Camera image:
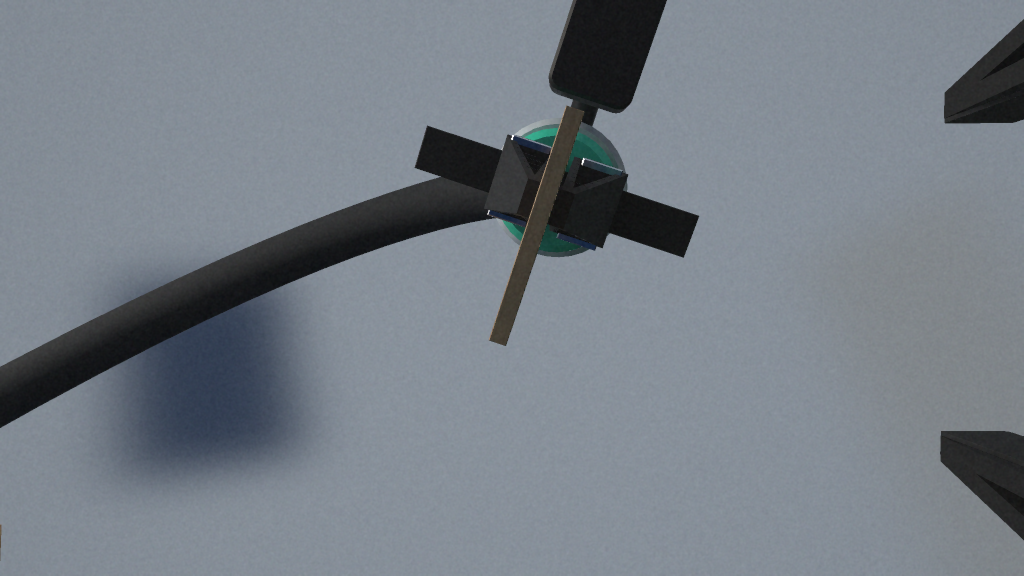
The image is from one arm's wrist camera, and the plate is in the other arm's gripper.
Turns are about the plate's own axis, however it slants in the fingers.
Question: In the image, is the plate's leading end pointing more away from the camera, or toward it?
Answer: toward
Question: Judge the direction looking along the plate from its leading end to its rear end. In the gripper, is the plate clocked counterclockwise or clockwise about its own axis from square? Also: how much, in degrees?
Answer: 0°
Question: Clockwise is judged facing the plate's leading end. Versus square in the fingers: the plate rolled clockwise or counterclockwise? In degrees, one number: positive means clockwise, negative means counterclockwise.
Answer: 0
